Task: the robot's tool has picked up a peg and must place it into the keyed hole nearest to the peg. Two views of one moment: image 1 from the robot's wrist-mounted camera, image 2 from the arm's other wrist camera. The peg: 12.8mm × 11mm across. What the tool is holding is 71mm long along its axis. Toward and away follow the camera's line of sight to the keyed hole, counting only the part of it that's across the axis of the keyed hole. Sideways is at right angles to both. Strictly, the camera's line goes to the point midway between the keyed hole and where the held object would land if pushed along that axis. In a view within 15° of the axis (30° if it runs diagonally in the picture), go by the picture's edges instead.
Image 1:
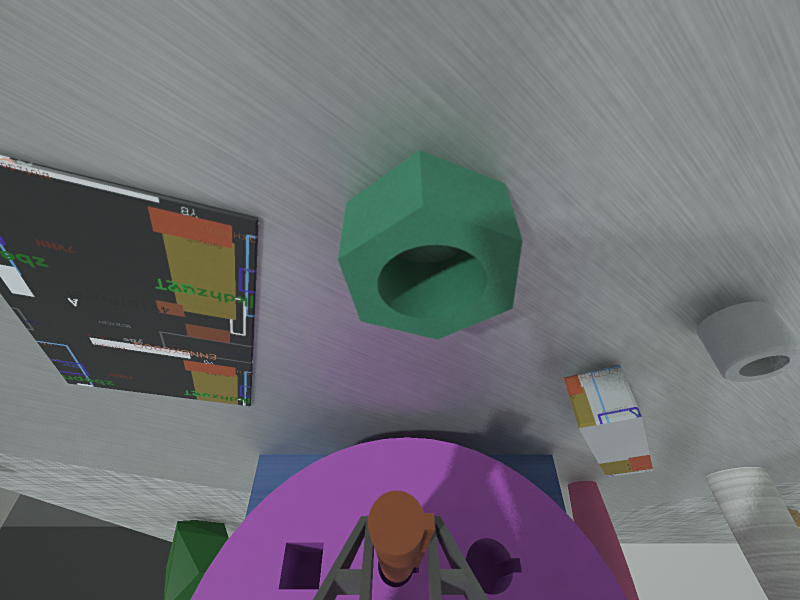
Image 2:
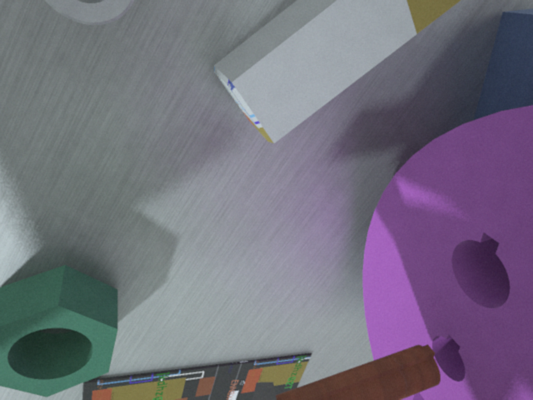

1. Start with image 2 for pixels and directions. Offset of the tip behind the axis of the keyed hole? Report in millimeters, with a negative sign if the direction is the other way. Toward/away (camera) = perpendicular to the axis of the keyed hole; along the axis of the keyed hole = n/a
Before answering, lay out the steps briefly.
Tip at [426, 364], keyed hole at [447, 358]
Gap along the axis ≈ 7.4 mm
Pushed straight in, it lands at [447, 356]
Its miss has a component of 0.8 px toward the viewer
Scale that way ≈ 1.91 px/mm
Offset = 0.8 / 1.91 = 0.4 mm
Answer: -0.4

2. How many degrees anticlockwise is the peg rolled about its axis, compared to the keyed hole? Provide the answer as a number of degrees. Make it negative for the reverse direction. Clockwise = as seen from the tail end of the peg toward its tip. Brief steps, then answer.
Across its tip, its midline runs from [413, 348] to [439, 382]
Matched to the keyed hole, that would run from [413, 348] to [439, 382]
So it's rolled about 0°
Answer: 0
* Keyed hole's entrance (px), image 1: [395, 565]
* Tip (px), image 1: [397, 562]
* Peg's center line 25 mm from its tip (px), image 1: [397, 552]
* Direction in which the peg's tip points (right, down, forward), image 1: [-0.01, 0.63, 0.78]
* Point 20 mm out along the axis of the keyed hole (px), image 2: [388, 381]
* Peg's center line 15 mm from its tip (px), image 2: [380, 382]
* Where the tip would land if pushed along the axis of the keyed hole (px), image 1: [397, 564]
